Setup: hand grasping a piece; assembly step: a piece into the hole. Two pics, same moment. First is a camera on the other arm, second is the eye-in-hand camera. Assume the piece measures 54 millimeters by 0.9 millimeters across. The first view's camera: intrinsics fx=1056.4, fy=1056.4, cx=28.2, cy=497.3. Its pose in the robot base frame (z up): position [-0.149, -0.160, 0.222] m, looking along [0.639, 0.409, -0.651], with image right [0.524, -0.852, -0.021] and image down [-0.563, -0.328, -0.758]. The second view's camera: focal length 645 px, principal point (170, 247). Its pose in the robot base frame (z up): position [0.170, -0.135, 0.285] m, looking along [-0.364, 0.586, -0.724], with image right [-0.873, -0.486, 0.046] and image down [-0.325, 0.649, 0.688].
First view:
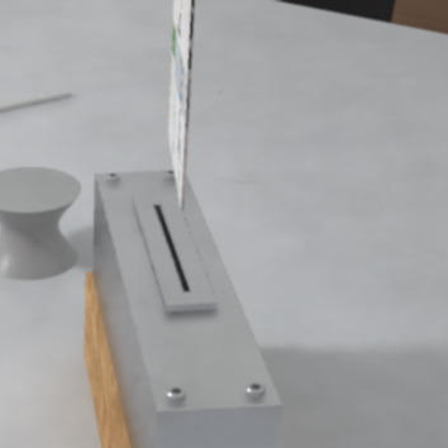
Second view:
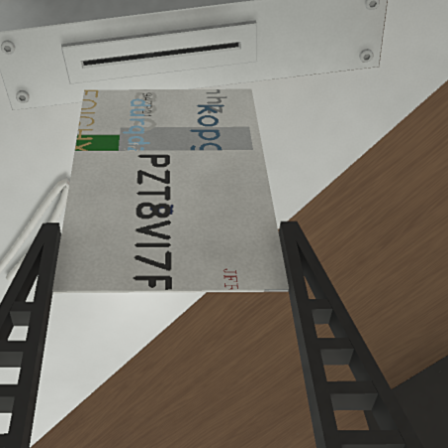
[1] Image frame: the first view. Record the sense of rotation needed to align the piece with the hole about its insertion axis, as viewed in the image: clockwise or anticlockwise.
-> anticlockwise

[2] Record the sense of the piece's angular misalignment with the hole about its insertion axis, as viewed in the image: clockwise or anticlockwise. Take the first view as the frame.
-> clockwise

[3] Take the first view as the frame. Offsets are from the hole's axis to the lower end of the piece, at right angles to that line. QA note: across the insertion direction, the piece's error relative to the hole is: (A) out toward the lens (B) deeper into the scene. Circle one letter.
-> A

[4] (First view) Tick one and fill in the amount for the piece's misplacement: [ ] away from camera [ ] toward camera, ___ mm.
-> Toward camera, 2 mm
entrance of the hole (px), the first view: (171, 243)
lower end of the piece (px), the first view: (175, 170)
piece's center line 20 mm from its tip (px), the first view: (179, 97)
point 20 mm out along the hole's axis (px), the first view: (176, 178)
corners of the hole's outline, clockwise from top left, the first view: (154, 204), (160, 203), (190, 289), (184, 289)
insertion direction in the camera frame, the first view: [0.02, 0.76, 0.65]
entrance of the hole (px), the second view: (160, 55)
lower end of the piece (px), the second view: (168, 90)
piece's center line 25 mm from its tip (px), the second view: (168, 135)
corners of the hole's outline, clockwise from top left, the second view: (84, 62), (237, 43), (237, 48), (85, 66)
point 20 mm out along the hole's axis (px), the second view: (163, 84)
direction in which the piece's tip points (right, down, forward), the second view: [-0.01, -0.70, 0.71]
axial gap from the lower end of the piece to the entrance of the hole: 2.3 cm
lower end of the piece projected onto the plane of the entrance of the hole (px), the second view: (165, 56)
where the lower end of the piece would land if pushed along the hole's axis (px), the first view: (170, 246)

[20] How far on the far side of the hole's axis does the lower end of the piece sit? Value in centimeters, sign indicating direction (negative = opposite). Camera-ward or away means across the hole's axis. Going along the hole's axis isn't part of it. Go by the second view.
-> 0.1
